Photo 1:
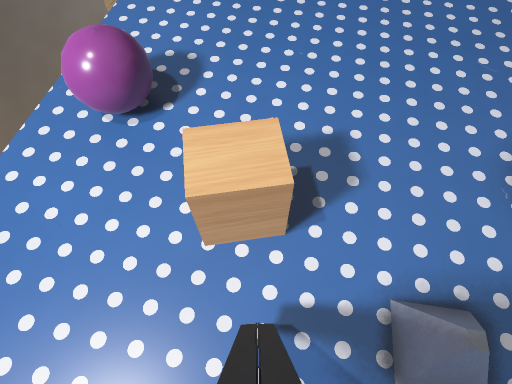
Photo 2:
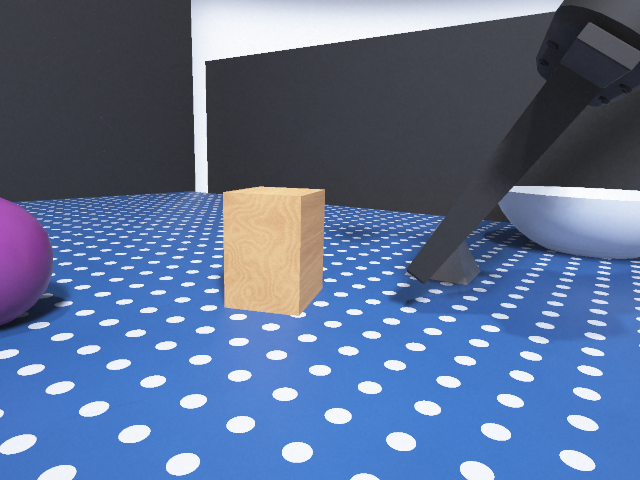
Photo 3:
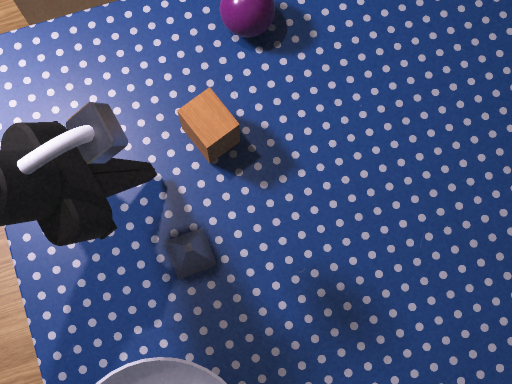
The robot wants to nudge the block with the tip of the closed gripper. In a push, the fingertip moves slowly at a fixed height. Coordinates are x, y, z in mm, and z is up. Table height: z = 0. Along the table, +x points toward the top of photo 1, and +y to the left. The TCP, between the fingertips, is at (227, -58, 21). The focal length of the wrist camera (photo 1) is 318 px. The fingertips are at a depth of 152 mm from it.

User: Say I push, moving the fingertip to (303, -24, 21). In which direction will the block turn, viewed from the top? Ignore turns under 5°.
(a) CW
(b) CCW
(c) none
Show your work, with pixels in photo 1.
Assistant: The push goes from (257, 334) to (200, 195).
In photo 1, it goes mostly up.
The center of mass is at (238, 186). Projected to the push's height, it's at (239, 195).
The push's line passes left of the center of mass.
Pushing up, left of the center of mass, turns it clockwise.
Answer: a

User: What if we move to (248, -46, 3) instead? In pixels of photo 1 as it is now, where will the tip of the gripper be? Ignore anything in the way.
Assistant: (235, 297)
